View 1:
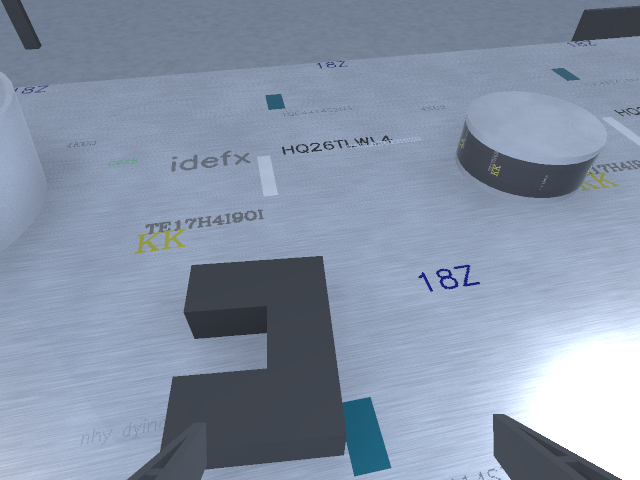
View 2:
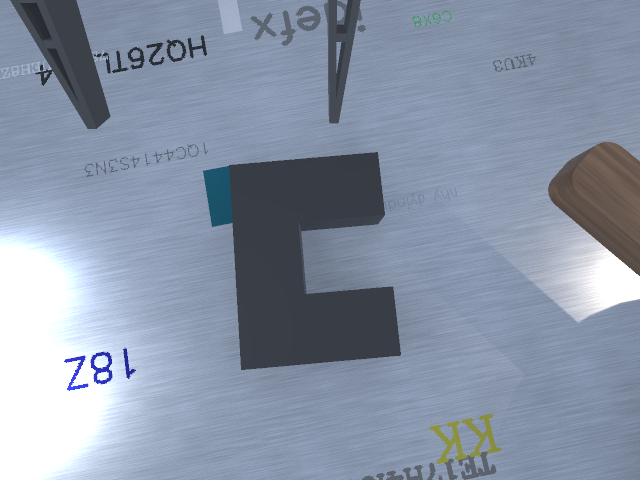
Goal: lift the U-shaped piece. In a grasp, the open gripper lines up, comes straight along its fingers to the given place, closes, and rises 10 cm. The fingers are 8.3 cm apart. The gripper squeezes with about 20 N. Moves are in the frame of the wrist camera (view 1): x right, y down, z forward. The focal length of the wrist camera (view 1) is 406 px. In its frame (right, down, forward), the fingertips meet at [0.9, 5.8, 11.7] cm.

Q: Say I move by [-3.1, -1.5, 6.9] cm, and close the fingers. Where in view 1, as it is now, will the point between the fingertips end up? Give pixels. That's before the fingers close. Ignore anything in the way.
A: [271, 333]

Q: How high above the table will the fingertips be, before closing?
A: 0.6 cm

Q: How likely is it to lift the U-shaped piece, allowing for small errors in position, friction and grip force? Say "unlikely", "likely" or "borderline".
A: likely
